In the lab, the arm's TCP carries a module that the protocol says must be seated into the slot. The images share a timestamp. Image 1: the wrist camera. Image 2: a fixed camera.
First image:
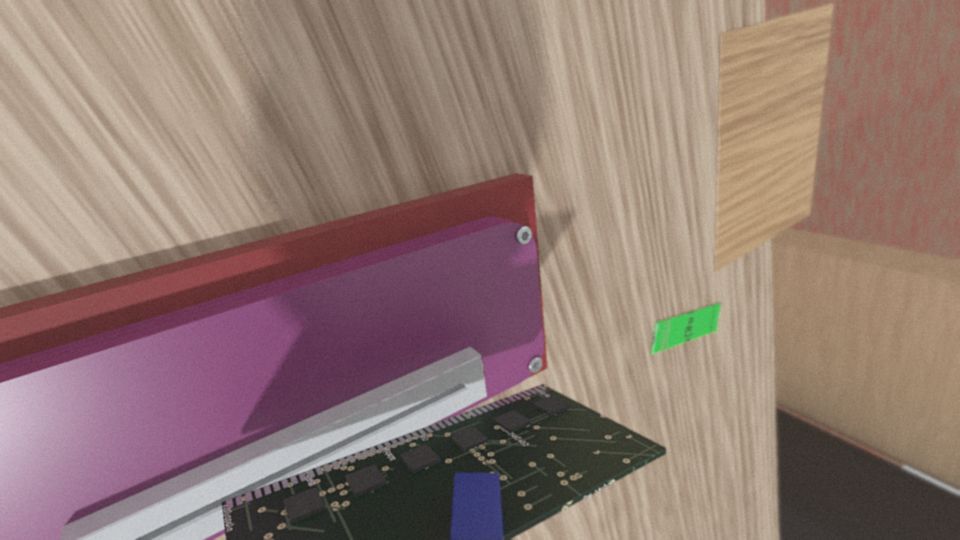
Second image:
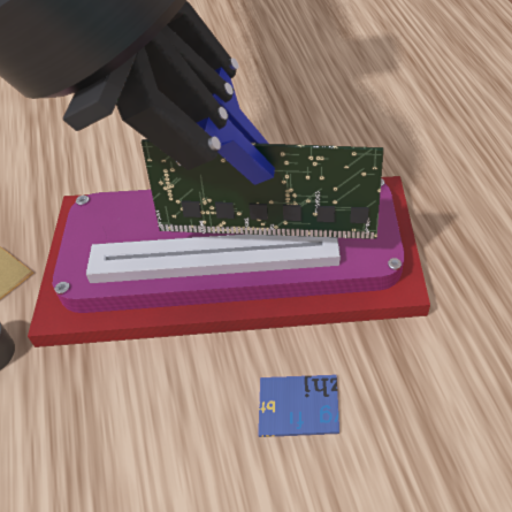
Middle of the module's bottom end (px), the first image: [410, 434]
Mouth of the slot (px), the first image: [318, 456]
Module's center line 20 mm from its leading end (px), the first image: [443, 469]
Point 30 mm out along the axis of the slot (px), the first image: [354, 536]
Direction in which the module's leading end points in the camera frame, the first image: [-0.52, -0.13, 0.85]
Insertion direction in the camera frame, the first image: [-0.53, -0.27, 0.80]
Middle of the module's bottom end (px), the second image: [268, 234]
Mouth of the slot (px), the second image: [215, 250]
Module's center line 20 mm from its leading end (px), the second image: [265, 198]
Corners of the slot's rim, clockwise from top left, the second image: [110, 255], [318, 241], [318, 244], [109, 259]
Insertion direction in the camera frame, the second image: [-0.03, 0.69, 0.73]
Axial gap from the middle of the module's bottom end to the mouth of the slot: 8.7 mm
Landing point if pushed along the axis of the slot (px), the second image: [269, 246]
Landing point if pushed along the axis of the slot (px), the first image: [397, 418]
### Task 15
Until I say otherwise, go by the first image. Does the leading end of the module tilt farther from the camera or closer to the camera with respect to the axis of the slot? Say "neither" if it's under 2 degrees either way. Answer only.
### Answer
Farther
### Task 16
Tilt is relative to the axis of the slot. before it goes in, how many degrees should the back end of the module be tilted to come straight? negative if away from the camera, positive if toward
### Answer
-8°
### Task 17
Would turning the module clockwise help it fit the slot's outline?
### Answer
No.
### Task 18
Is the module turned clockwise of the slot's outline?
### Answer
Yes.
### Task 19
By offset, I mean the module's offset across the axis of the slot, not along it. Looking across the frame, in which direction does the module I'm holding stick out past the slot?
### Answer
To the right.
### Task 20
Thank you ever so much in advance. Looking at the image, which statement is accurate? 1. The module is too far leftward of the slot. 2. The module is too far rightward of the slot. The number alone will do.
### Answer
2
